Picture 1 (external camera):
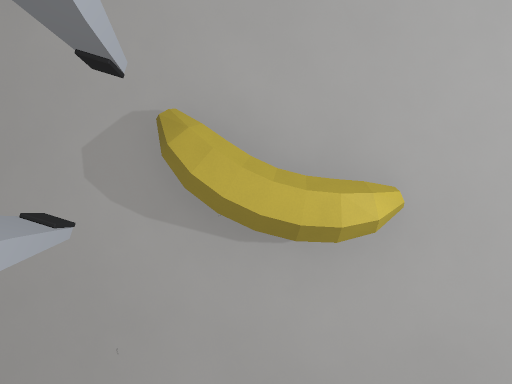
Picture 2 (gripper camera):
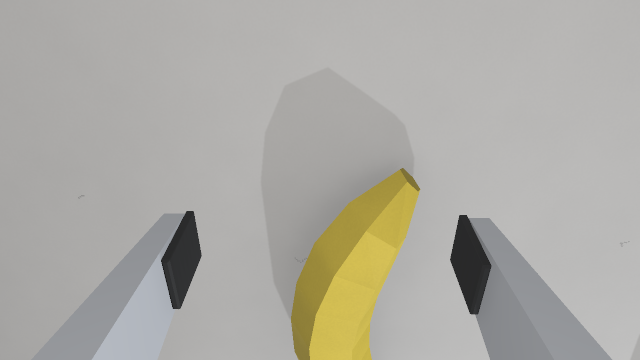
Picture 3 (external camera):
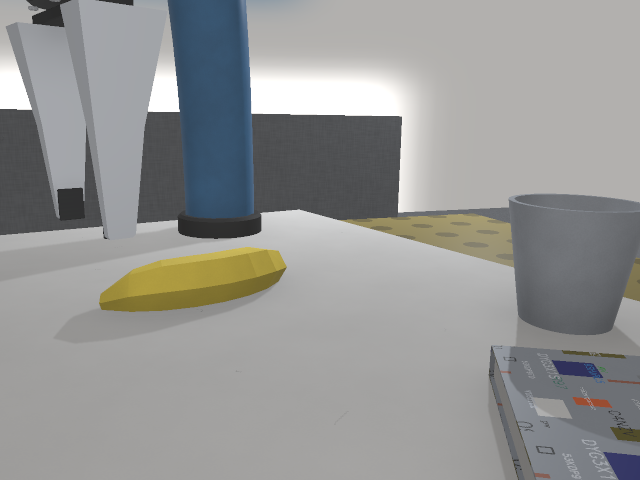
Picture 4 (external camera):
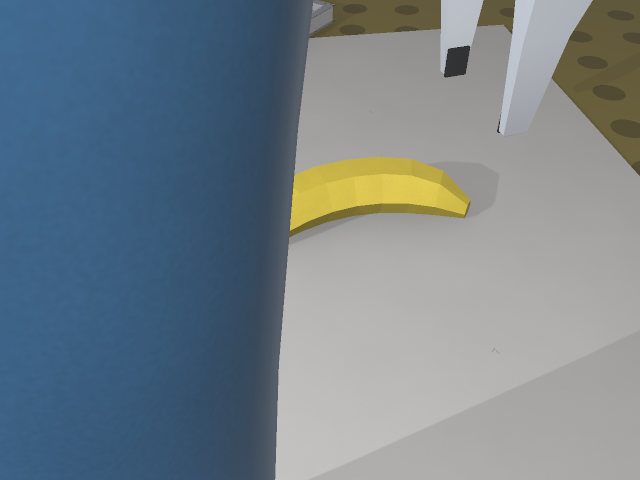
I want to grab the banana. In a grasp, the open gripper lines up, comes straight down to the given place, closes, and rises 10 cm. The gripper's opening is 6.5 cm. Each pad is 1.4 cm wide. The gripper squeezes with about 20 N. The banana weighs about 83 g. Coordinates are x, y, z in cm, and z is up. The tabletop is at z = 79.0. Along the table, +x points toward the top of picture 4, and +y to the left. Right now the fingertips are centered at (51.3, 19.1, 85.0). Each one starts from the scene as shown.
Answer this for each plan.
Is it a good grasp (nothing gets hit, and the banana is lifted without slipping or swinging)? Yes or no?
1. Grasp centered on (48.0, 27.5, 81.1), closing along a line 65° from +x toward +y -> No
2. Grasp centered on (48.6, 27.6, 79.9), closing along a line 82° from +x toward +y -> No
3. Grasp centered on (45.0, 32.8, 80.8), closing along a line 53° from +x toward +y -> No
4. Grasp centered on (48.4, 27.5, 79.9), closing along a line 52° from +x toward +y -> Yes
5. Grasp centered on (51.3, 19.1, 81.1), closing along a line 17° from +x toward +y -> No
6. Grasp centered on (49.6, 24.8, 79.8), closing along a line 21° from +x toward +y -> Yes
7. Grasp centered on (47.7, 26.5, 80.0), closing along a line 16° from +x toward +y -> Yes
